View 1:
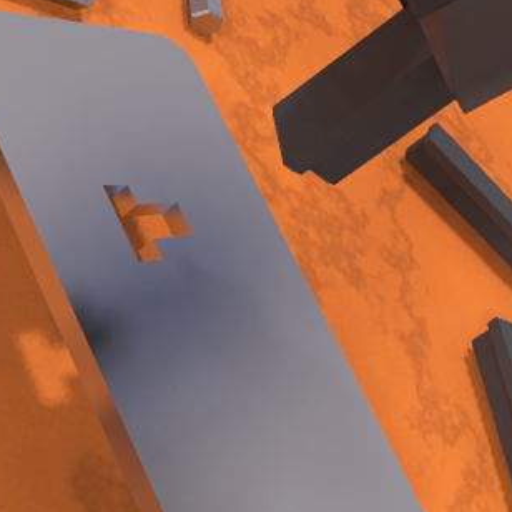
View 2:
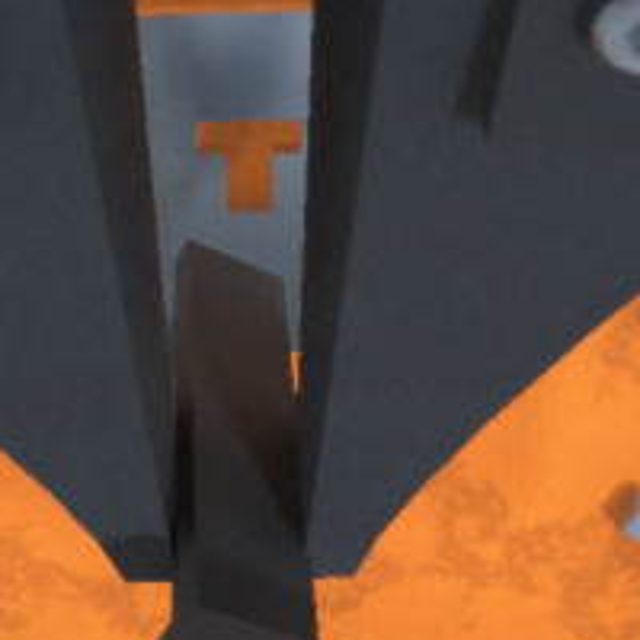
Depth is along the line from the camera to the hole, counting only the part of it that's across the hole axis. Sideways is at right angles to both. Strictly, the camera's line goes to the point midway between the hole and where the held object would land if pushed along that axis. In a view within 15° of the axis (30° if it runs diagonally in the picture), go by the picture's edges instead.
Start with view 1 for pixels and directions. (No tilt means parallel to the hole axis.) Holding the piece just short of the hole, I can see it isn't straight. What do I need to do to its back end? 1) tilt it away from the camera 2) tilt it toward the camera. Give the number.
2
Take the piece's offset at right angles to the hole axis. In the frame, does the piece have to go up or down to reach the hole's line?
It has to go up in the frame.
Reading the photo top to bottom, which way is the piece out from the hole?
Toward the bottom
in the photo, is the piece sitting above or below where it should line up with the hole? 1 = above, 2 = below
2
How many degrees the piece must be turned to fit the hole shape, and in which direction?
30° counterclockwise
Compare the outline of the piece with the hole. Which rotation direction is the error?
Clockwise
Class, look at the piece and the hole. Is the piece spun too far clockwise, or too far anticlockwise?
clockwise
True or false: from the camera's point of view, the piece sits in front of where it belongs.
False
